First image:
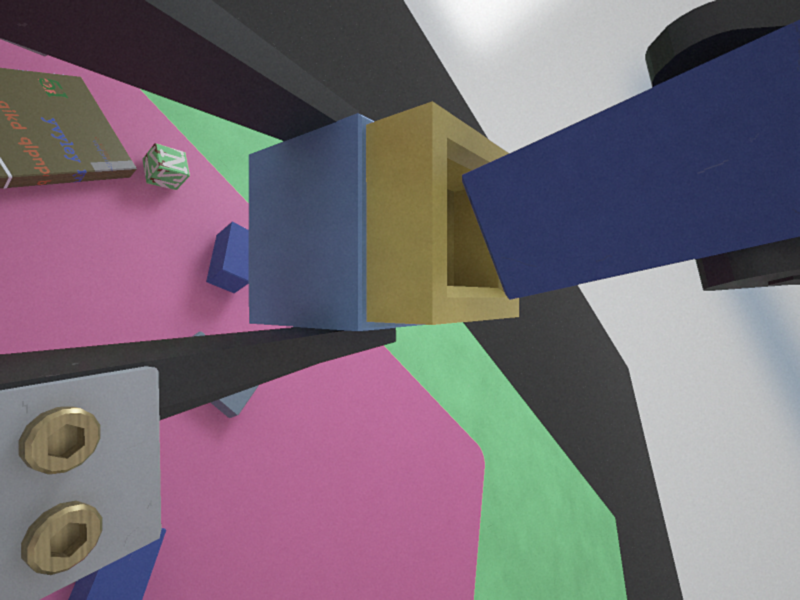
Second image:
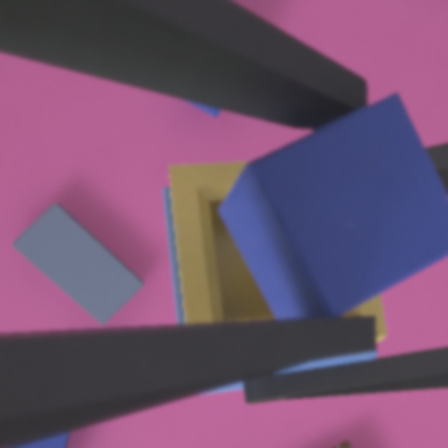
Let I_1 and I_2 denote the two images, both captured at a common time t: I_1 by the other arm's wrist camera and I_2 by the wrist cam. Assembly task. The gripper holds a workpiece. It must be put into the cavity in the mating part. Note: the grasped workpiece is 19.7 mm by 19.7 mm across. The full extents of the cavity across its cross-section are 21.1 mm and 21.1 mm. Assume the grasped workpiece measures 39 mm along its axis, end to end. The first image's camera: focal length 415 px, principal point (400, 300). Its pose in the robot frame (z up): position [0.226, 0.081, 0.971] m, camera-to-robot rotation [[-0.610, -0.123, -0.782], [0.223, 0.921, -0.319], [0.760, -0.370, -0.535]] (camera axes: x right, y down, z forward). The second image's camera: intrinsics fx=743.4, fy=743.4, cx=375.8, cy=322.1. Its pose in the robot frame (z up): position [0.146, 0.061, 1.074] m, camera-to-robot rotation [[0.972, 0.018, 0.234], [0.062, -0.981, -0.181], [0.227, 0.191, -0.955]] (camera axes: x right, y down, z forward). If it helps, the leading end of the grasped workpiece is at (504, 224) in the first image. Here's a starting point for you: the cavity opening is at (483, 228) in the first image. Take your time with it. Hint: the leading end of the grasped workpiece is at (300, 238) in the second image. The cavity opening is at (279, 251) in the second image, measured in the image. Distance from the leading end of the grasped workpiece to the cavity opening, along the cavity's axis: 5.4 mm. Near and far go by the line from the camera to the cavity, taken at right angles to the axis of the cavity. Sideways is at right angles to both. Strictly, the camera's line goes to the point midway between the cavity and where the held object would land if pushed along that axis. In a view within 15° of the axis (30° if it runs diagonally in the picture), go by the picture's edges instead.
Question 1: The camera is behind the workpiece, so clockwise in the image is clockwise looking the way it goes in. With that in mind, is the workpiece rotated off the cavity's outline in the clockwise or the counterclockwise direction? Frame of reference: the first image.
It's rotated off in the counterclockwise direction.

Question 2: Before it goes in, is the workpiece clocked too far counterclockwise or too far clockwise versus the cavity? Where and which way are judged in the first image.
counterclockwise

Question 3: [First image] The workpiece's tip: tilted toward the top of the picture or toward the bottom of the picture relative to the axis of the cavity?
Down

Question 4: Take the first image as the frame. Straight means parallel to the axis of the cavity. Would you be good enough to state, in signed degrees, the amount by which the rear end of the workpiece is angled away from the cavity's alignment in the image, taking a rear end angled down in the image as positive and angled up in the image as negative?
-12°

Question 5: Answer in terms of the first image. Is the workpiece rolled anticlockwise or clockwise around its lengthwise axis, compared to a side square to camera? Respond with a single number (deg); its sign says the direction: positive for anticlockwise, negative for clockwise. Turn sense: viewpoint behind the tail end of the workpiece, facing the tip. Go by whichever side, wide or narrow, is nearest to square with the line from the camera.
7

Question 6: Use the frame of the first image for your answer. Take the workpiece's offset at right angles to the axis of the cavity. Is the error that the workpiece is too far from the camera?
No

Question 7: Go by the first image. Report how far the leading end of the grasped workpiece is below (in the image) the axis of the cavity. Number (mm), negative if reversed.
-0.2

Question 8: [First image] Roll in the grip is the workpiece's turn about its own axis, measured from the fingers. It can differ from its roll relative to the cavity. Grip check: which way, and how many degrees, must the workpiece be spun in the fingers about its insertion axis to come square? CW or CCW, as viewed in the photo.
CW 26°
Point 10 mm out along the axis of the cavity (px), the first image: (538, 221)
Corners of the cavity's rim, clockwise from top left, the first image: (453, 153), (507, 182), (507, 287), (453, 285)
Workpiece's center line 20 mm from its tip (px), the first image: (639, 178)
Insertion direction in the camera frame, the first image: [-0.79, 0.00, 0.62]
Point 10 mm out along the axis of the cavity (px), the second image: (286, 233)
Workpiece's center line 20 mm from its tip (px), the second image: (327, 224)
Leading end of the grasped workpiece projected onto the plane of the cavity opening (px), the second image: (296, 248)
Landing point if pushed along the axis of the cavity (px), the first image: (475, 227)

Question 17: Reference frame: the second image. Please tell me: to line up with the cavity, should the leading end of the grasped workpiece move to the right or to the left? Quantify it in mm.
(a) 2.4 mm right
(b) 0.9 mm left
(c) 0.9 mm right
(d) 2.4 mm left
d

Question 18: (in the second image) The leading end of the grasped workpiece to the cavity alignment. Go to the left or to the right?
Left
